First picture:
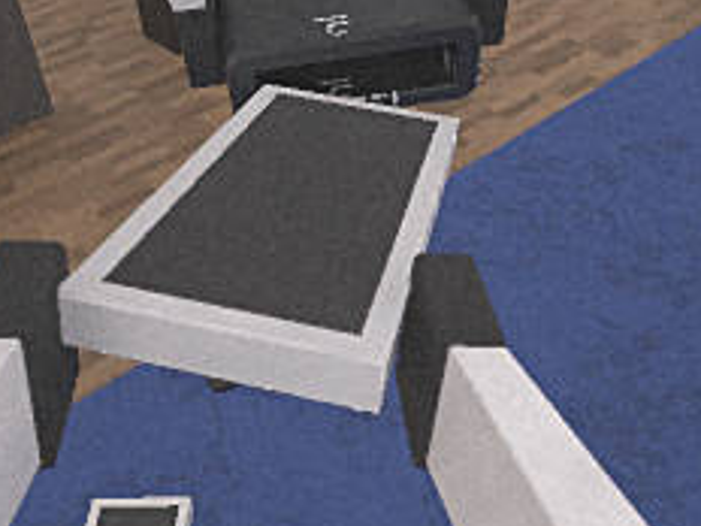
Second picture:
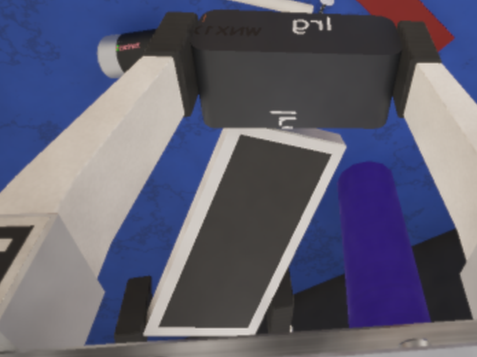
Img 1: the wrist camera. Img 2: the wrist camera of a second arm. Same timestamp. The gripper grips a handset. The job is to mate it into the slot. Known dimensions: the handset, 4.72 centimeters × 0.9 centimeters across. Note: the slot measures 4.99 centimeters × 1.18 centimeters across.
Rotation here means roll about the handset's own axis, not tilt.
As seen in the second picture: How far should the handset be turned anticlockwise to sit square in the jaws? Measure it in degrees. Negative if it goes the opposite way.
-2
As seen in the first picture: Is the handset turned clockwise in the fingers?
yes
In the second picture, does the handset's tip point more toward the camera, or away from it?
toward
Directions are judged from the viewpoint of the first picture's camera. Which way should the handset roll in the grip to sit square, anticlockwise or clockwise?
anticlockwise
